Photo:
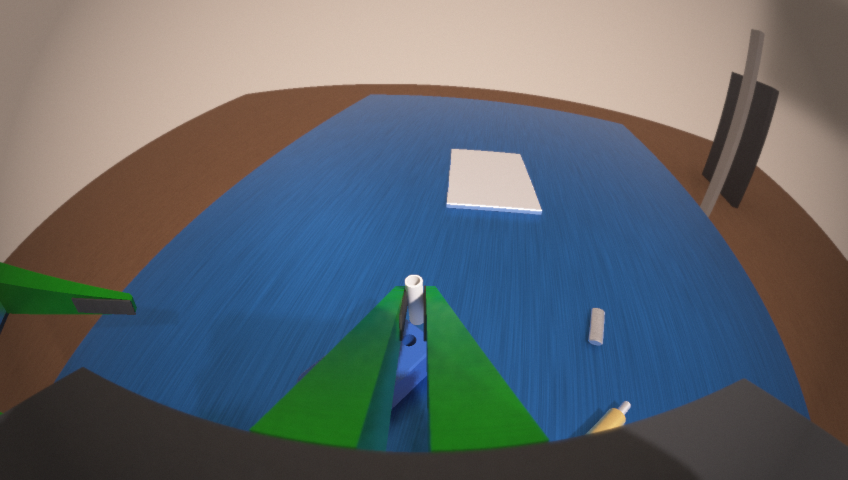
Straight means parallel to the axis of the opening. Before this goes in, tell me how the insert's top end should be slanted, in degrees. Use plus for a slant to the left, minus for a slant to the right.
-3°
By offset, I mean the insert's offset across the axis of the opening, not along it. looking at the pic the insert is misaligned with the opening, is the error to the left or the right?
to the right
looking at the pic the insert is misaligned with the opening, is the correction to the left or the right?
to the left
